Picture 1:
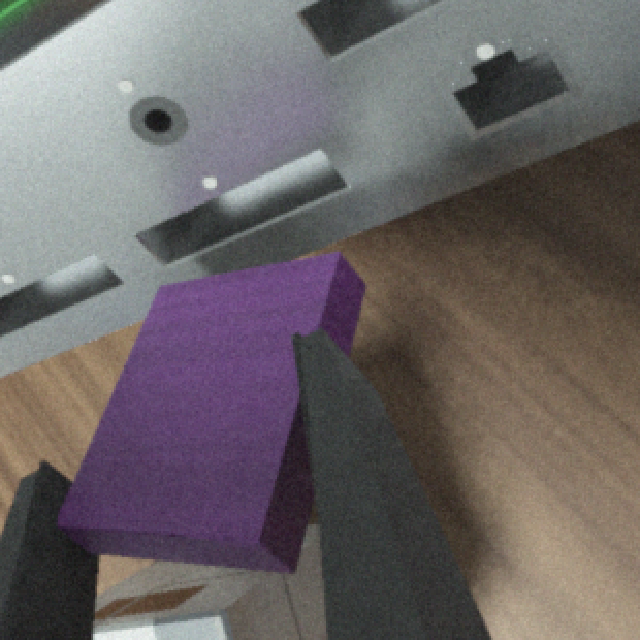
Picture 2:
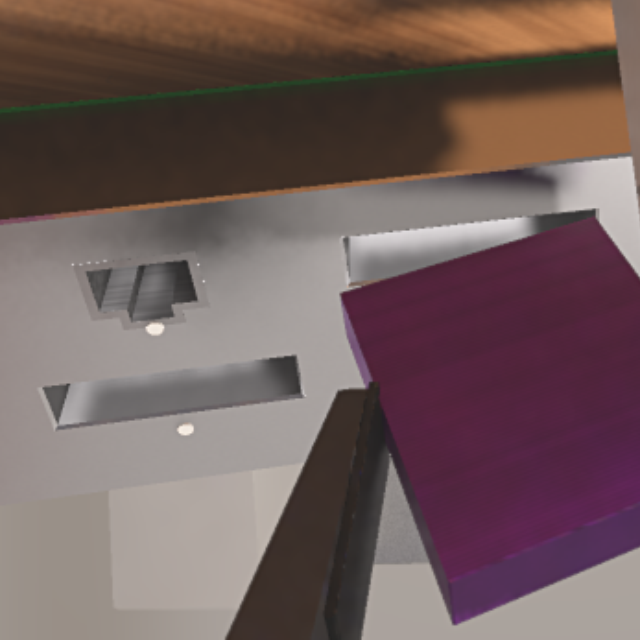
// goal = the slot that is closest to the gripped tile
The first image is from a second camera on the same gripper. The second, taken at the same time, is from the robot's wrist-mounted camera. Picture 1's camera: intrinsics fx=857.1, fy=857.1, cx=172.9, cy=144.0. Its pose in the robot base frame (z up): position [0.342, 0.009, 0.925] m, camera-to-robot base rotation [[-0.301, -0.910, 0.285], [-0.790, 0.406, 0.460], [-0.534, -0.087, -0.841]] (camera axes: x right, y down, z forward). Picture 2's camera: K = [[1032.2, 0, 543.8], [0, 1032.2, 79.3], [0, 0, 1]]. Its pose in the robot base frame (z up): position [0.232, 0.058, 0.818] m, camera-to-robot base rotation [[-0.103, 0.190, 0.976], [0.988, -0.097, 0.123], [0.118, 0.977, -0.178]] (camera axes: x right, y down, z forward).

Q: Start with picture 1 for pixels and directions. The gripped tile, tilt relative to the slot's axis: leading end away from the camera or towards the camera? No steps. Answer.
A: towards
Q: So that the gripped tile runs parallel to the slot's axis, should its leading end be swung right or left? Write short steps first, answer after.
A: Leading end at (256, 284)
30 mm back along its center line: (183, 489)
If it were straight, that would be at (237, 483)
The difference has a component of 53.3 px left
At about 8.89 px/mm, that's 53.3 / 8.89 = 6.0 mm
Its back end leans asin(6.0 / 30) = 12° that way, so its leading end points right
=> left
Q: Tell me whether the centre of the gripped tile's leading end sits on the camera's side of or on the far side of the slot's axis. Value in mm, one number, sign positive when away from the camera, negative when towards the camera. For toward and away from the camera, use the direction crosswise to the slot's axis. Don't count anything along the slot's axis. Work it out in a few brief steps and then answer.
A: Picture 1: leading end at (256, 284), slot at (238, 213)
Picture 2: leading end at (473, 273), slot at (473, 247)
Let g be the gap along the axis, d the offset away from picture 1's camera, and s the offset to the right in picture 1
s ≈ 3.6 mm
In picture 1 it looks 9.4 mm out along the axis: 0.67 g + 0.74 d - 0.02 s = 9.4
In picture 2 it looks 3.0 mm out along the axis: 0.66 g - 0.56 d - 0.5 s = 3.0
Solving: g = 10.3 mm, d = 3.5 mm
=> 3.5
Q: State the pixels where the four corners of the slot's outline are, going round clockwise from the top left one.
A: (137, 235), (320, 151), (348, 188), (166, 266)
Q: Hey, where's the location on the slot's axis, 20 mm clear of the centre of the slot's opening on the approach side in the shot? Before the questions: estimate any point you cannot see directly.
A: (224, 318)
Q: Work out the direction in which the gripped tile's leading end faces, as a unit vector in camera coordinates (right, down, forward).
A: [0.34, -0.69, 0.64]
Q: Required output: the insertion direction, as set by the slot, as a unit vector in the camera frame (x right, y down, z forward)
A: [0.14, -0.61, 0.78]
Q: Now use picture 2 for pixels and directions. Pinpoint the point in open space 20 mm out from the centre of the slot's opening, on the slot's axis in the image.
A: (490, 366)
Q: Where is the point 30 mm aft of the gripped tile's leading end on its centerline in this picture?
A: (583, 475)
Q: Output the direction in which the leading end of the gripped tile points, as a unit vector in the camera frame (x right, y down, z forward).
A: [-0.40, -0.49, 0.78]
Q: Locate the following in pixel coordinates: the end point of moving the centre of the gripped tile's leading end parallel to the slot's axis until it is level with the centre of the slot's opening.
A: (465, 218)
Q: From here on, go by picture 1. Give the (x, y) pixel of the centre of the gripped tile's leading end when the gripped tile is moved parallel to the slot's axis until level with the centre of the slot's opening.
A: (260, 233)
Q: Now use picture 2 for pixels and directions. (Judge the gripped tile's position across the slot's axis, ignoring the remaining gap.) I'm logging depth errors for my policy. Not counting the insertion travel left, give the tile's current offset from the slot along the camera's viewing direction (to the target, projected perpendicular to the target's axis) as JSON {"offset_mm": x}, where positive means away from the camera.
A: {"offset_mm": -5.0}
